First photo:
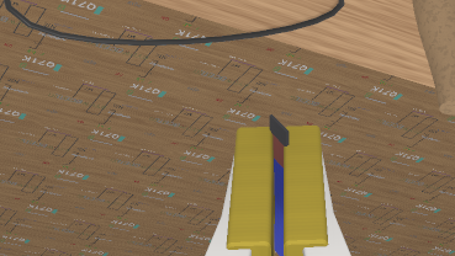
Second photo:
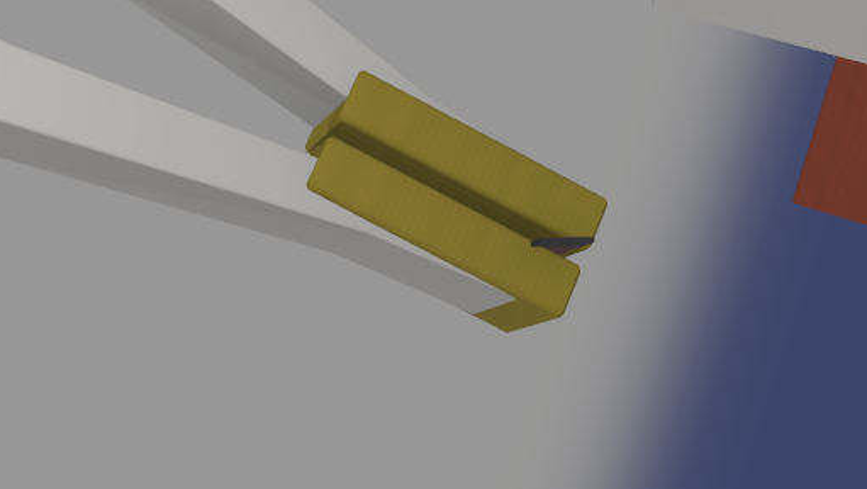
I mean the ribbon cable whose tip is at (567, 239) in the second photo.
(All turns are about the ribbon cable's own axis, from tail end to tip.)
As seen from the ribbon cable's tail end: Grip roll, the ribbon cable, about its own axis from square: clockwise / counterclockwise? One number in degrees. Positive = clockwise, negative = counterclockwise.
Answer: +28
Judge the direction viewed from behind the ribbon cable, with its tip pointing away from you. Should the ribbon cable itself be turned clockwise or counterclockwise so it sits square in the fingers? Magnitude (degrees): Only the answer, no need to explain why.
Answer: counterclockwise, 28°
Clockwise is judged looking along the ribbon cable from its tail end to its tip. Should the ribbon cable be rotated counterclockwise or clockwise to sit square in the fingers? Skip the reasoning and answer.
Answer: counterclockwise
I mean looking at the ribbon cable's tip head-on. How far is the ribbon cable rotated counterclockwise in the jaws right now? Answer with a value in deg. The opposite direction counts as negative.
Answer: +28
